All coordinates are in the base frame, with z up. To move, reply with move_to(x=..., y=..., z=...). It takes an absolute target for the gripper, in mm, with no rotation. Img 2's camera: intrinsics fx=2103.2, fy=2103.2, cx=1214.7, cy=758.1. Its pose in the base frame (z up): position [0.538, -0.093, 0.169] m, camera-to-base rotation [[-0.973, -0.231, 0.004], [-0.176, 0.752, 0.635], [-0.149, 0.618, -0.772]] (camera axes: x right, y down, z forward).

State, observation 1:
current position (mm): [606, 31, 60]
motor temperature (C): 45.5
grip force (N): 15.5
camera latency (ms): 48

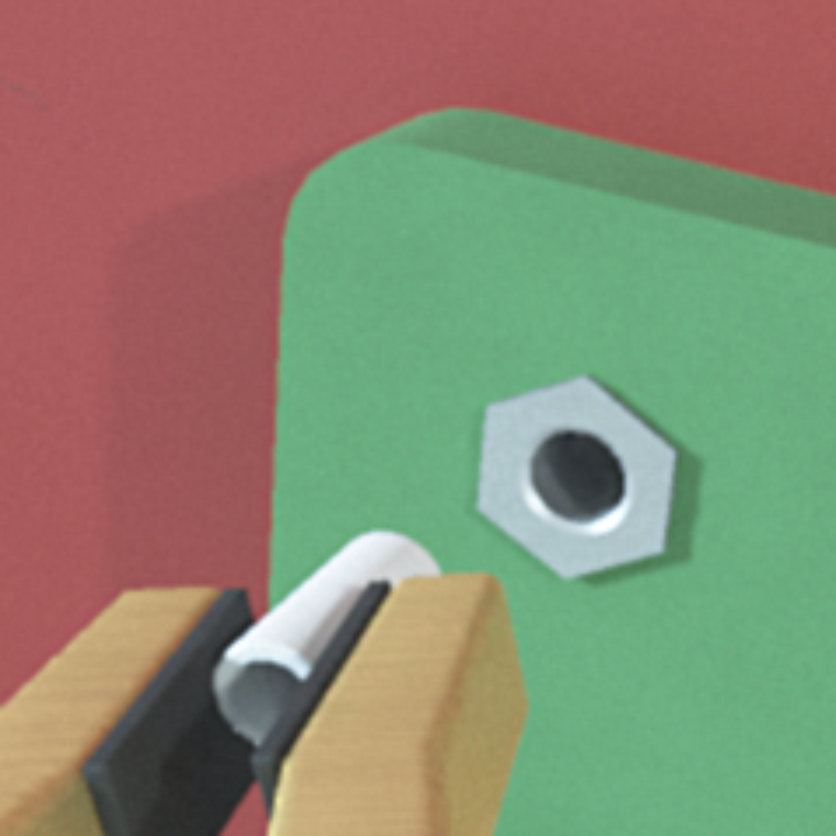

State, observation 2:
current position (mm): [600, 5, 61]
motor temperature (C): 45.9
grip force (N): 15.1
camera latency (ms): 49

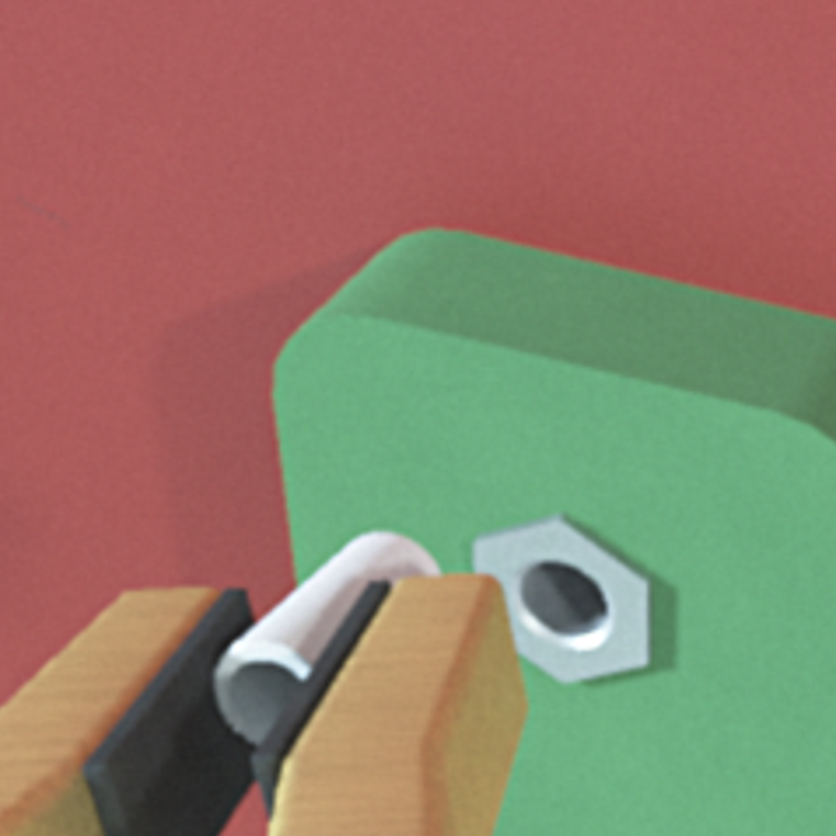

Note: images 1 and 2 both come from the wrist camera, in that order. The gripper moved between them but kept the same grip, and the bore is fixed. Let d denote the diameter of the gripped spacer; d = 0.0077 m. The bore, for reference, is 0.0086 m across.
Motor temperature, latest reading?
45.9 C
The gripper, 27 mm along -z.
move_to(x=600, y=5, z=34)
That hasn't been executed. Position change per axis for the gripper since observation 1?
[-6, -26, 1]
